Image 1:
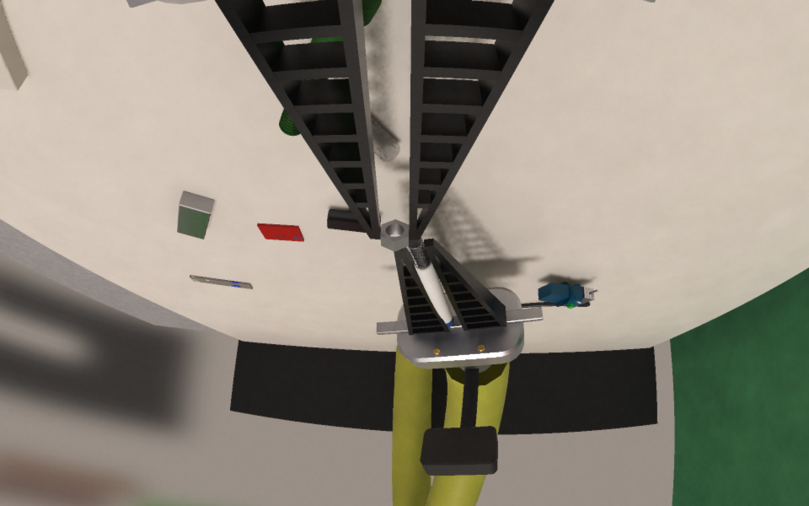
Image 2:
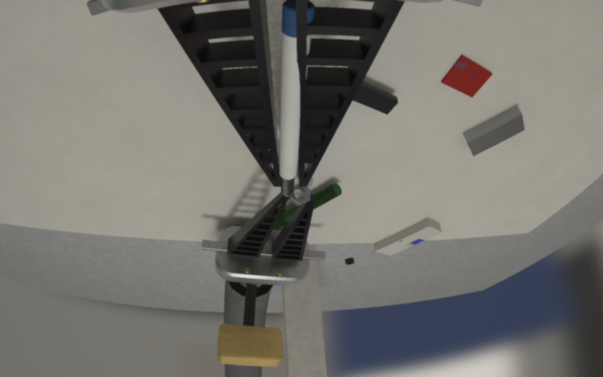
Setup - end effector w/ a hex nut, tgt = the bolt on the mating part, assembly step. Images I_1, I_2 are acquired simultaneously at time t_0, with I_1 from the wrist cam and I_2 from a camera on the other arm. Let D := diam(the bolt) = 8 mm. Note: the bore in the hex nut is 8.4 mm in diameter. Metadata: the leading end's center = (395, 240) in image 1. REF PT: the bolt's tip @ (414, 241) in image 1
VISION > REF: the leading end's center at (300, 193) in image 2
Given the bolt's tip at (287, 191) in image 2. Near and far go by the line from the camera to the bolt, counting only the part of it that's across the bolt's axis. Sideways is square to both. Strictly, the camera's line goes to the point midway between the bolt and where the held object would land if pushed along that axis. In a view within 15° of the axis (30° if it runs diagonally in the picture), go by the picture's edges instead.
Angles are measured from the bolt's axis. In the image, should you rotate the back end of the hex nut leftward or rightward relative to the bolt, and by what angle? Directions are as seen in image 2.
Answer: Rightward, 12.5°

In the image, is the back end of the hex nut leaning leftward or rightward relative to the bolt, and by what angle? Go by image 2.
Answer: Leftward, 12.5°

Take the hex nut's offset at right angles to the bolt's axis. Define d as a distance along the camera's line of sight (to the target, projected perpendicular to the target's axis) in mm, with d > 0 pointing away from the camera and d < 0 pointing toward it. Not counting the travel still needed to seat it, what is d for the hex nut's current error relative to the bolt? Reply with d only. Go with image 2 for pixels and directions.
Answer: 0.9

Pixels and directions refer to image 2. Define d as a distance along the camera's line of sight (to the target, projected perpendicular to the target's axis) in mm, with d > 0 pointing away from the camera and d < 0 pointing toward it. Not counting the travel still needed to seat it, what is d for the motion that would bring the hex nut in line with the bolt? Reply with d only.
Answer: -0.9

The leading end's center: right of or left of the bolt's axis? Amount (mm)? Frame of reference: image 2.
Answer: 8.7 mm right

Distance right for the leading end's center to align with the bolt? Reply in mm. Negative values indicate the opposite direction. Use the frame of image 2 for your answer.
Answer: -8.7

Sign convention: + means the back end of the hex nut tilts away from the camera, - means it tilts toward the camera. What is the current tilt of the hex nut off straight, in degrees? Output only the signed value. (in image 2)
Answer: +14.0

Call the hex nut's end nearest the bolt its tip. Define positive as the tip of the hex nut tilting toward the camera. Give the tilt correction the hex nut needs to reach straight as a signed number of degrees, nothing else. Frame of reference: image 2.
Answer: -14.0

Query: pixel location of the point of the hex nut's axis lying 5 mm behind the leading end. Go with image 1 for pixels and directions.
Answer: (394, 233)

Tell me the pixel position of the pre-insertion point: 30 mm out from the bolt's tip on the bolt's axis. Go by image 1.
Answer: (399, 205)

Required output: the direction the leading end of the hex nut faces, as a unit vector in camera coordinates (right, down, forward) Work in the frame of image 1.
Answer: [0.01, 0.67, 0.74]

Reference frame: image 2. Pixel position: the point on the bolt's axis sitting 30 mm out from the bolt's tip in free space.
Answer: (286, 211)

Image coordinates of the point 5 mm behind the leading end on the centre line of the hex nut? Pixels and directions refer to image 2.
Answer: (298, 194)

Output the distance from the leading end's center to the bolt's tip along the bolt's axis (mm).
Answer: 2.2

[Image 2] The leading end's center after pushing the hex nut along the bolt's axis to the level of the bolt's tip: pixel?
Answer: (300, 191)

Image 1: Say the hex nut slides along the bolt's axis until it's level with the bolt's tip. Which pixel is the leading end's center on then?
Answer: (396, 242)
